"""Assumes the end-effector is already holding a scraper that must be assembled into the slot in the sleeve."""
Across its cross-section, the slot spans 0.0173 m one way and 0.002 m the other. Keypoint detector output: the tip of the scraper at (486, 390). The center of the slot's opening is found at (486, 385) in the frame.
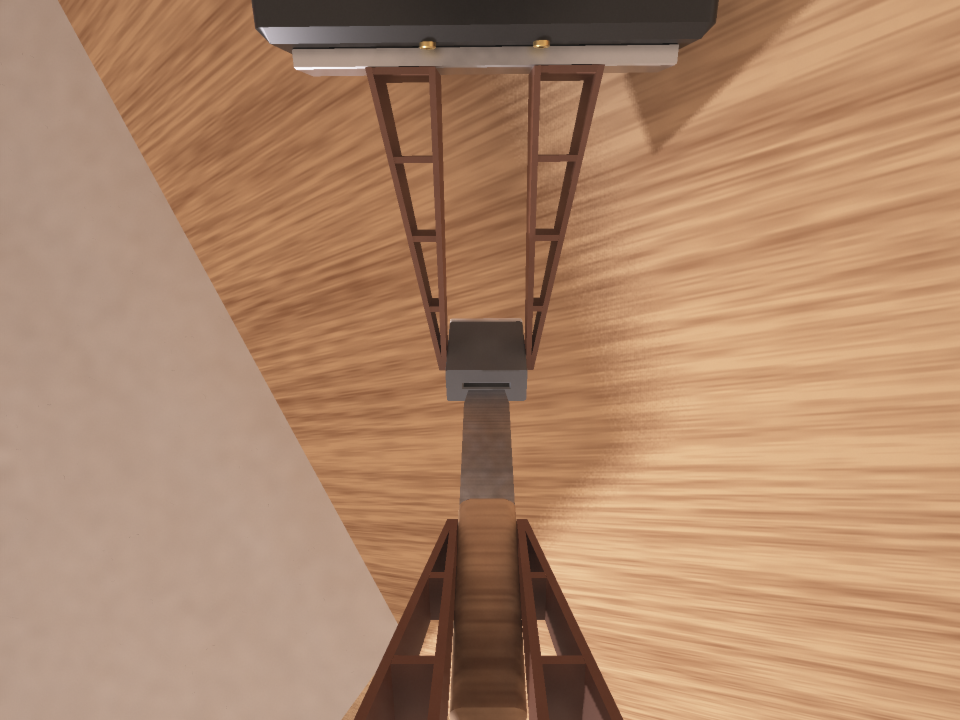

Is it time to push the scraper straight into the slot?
Yes. It's lined up and straight, so guide it straight in.
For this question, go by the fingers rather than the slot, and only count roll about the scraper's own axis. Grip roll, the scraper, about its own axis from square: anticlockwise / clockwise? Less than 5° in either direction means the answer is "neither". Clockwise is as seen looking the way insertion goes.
neither
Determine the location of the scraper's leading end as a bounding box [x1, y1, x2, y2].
[468, 389, 504, 390]
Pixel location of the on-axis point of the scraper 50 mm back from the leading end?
(487, 496)
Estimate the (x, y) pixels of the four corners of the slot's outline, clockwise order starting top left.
(463, 383), (509, 383), (509, 387), (463, 388)
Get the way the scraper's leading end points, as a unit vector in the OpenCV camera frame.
[0.01, -0.60, 0.80]
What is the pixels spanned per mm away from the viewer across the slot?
2.1
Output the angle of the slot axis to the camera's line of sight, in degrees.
39°
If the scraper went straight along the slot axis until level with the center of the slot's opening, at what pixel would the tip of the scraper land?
(486, 385)
